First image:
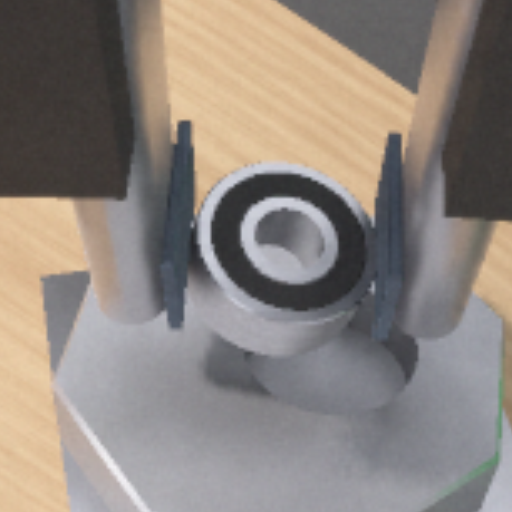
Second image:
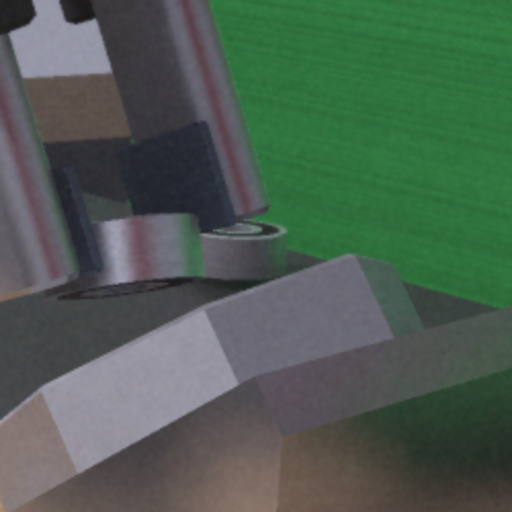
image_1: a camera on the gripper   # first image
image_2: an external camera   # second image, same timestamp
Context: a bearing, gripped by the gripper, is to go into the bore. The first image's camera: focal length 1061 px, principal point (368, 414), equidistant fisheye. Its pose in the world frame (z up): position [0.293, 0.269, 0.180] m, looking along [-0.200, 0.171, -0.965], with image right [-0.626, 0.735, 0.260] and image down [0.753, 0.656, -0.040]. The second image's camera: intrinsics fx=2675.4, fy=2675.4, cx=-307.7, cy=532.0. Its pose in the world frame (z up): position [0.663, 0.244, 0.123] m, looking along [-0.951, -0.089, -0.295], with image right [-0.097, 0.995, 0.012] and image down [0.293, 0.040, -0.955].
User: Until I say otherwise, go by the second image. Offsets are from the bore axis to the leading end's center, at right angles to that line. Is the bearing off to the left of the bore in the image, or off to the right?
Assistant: It's off to the left.
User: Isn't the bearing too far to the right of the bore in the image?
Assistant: No
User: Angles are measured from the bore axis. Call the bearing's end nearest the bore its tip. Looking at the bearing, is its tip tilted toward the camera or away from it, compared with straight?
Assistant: away
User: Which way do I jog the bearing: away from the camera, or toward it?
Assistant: away
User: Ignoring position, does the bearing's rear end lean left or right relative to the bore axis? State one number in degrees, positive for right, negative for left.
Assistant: +17
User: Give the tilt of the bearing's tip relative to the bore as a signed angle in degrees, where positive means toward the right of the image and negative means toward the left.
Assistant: -17°
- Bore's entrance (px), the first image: (331, 344)
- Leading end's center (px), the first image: (272, 274)
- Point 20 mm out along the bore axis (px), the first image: (346, 245)
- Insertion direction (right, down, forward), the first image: [-0.13, 0.60, 0.79]
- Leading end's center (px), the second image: (124, 289)
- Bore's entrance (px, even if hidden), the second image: (208, 342)
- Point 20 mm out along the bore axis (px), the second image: (154, 226)
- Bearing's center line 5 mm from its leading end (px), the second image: (120, 256)
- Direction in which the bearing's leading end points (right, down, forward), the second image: [0.12, 0.99, -0.01]
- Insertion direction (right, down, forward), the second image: [0.39, 0.91, -0.15]
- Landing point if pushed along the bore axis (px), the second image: (157, 361)
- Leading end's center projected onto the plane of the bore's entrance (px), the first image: (267, 333)
